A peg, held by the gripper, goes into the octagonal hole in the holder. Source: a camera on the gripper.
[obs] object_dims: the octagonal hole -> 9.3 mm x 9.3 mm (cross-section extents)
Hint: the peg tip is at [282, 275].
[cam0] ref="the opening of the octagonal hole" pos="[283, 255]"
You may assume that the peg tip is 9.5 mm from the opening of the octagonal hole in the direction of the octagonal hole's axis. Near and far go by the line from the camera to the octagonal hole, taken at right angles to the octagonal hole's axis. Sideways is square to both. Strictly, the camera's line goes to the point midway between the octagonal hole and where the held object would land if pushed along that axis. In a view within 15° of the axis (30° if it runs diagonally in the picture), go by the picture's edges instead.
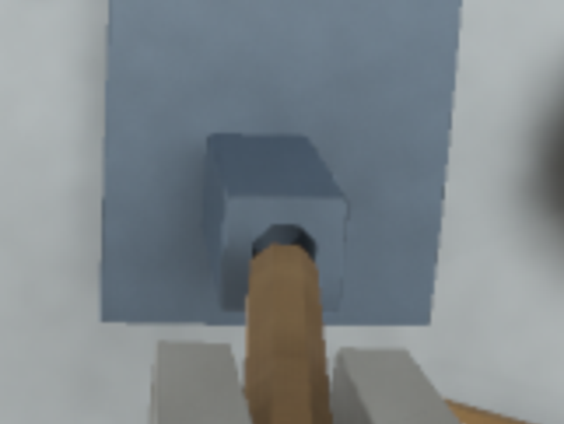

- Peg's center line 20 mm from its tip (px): [284, 333]
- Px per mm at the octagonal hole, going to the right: 7.0
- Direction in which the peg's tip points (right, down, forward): [0.09, -0.21, 0.97]
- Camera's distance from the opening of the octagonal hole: 17.4 cm
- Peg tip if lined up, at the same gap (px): [293, 279]
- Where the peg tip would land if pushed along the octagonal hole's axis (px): [274, 251]
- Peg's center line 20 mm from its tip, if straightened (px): [304, 333]
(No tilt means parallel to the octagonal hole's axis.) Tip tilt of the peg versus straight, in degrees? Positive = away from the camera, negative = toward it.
+3°
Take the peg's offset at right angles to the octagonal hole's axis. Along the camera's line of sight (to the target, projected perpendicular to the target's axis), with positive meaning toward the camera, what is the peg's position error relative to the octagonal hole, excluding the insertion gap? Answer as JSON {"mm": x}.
{"mm": 1.2}
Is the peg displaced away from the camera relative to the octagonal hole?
No
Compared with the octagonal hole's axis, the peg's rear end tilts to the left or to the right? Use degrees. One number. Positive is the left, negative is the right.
+6
